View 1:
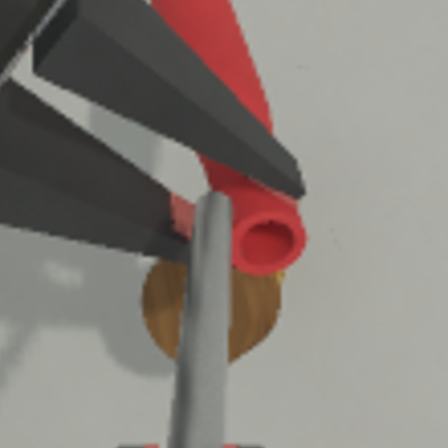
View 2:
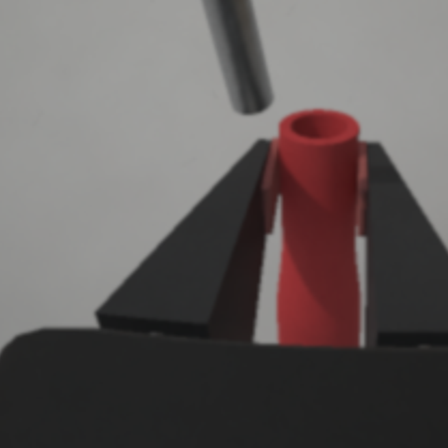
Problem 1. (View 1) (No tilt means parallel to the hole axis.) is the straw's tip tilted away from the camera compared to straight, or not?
yes
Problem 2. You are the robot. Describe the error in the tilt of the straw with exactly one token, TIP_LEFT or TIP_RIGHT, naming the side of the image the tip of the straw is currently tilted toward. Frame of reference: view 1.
TIP_RIGHT
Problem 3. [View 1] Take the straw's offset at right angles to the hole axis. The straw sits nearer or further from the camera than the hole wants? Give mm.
Nearer, 29.3 mm.
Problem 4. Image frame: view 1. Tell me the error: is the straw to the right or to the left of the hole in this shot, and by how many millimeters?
To the left, 8.9 millimeters
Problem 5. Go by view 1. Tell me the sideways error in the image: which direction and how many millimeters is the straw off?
Left, 8.9 mm
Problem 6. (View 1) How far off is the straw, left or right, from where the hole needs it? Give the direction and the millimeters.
8.9 mm left
